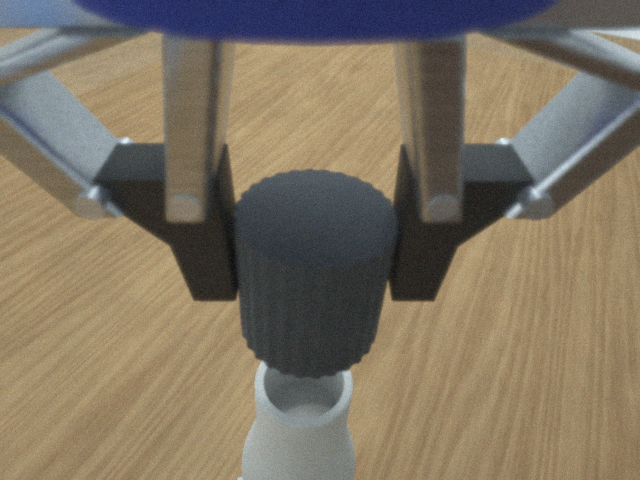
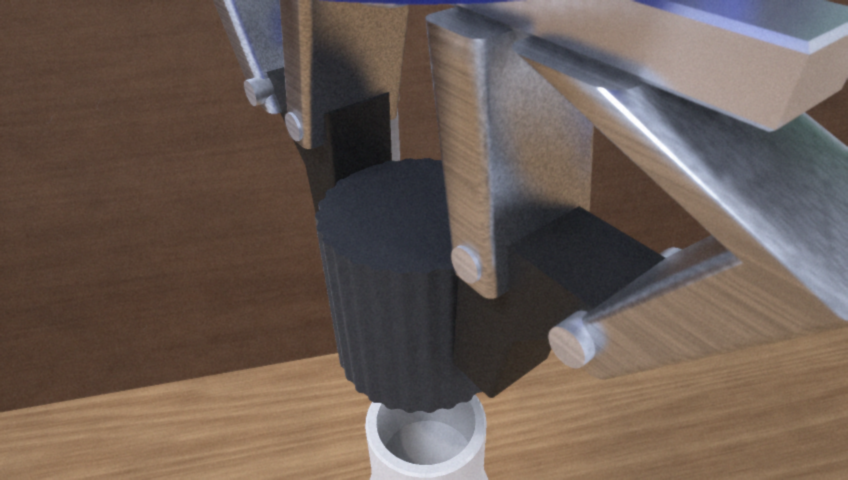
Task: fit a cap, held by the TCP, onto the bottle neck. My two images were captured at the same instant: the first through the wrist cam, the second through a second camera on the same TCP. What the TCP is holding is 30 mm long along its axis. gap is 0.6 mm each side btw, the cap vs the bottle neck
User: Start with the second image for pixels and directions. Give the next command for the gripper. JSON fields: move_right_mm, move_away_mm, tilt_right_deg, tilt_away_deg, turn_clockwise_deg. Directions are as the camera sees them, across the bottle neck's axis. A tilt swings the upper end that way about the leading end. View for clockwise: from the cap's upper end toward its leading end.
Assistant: {"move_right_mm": 0.2, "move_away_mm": -0.1, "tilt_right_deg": 0, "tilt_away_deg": 0, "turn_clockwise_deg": 0}
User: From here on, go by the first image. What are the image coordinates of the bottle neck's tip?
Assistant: (304, 380)
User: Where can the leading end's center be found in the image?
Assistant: (309, 320)
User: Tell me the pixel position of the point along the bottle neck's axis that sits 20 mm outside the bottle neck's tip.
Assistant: (307, 329)
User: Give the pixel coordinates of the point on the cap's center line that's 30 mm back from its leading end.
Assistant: (316, 212)
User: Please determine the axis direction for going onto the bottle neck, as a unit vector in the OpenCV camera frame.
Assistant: [-0.05, 0.77, 0.64]
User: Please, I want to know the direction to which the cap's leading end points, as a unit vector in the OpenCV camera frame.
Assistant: [-0.05, 0.77, 0.64]
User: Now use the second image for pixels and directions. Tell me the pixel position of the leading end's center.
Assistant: (421, 342)
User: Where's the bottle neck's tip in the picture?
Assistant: (425, 419)
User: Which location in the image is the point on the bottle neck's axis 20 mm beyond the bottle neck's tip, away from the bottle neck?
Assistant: (423, 355)
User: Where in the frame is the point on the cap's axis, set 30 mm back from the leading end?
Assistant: (415, 208)
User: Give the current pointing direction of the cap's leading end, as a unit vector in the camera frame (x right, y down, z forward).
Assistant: [0.03, 0.80, 0.61]
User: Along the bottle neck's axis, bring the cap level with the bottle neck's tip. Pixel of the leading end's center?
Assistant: (424, 418)
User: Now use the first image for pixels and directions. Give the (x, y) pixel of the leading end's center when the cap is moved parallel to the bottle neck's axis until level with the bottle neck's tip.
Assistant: (305, 380)
